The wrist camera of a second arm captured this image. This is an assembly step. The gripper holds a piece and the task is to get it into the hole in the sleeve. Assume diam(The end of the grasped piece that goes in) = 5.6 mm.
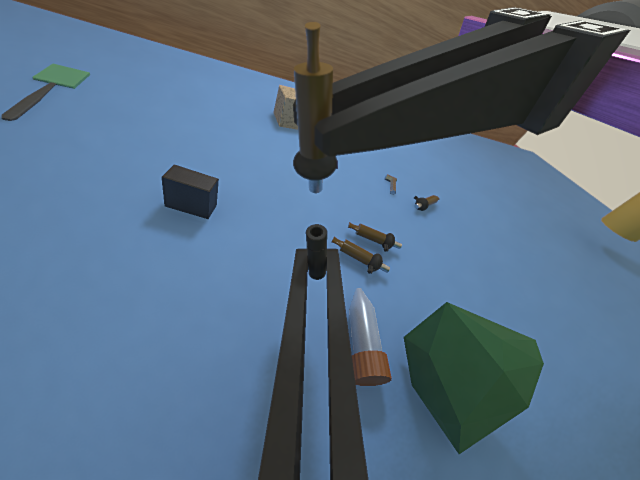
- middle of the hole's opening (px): [316, 231]
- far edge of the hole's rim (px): [316, 227]
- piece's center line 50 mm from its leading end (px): [312, 38]
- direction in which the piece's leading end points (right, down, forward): [0.00, 0.65, 0.76]
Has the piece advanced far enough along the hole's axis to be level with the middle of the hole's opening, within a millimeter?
no
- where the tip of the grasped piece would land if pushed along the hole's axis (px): [316, 231]
